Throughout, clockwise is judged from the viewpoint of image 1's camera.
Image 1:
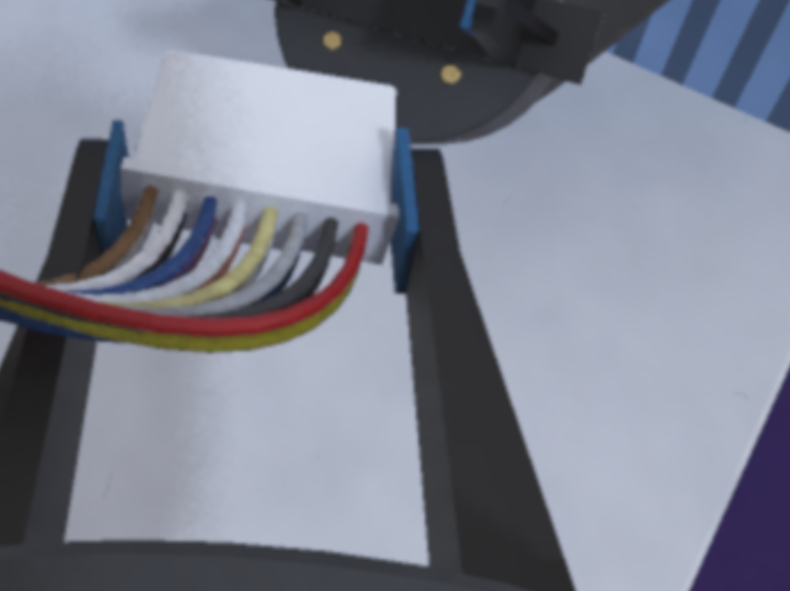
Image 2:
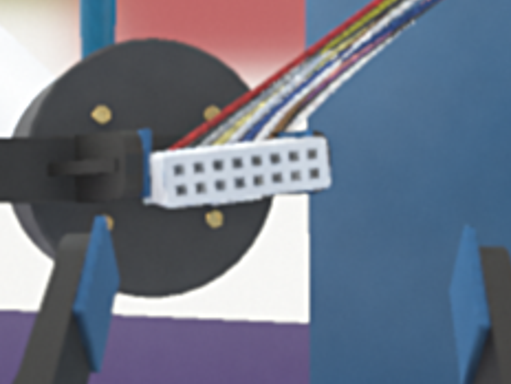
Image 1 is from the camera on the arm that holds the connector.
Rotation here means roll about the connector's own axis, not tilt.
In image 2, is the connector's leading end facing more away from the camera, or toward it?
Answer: toward
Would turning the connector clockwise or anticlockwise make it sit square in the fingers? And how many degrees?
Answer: 5.7° anticlockwise
